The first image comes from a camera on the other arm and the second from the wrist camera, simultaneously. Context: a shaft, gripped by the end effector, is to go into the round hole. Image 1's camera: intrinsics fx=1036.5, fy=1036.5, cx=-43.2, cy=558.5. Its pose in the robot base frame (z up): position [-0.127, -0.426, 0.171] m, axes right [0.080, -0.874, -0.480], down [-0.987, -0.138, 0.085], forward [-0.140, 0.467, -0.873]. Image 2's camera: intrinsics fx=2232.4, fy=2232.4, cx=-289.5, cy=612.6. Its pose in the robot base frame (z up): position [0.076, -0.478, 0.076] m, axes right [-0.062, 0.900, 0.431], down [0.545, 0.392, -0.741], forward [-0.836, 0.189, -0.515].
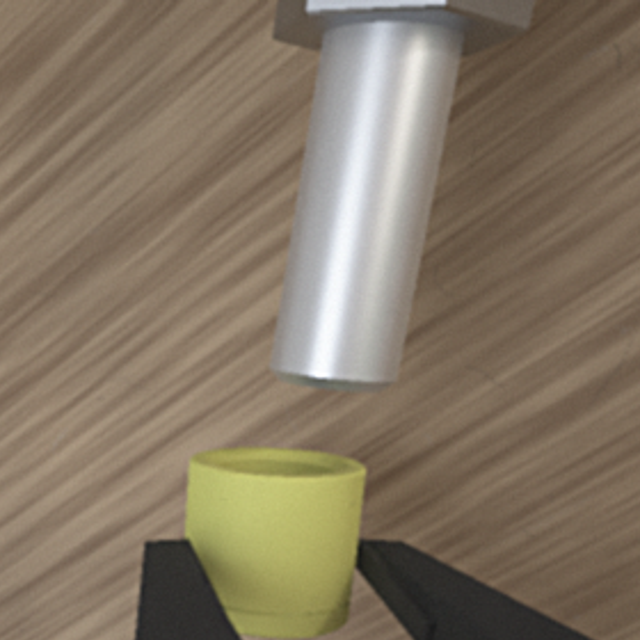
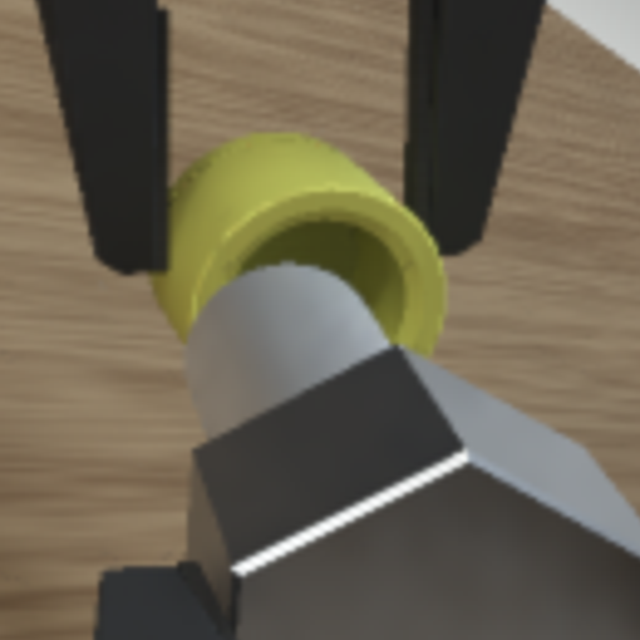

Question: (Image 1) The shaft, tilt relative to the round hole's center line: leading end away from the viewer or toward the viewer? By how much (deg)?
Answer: Toward, 1°
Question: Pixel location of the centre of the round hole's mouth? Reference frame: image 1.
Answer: (275, 461)
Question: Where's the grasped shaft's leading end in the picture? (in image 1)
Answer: (329, 385)
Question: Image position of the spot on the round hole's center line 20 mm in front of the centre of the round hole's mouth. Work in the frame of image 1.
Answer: (288, 325)
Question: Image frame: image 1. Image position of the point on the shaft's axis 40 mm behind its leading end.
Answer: (382, 93)
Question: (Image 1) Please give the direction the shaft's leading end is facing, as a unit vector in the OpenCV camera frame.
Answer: [-0.08, 0.96, 0.28]
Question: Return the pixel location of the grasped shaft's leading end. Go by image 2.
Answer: (277, 350)
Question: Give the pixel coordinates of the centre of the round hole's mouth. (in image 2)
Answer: (319, 312)
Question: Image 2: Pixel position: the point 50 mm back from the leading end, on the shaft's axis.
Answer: (383, 563)
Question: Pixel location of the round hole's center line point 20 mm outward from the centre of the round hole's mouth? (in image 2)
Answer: (374, 378)
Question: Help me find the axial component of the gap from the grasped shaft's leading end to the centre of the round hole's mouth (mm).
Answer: 11 mm
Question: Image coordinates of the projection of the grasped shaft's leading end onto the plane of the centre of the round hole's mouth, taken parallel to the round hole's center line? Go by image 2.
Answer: (250, 314)
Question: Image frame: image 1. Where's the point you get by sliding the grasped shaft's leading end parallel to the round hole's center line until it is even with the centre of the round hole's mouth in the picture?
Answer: (321, 461)
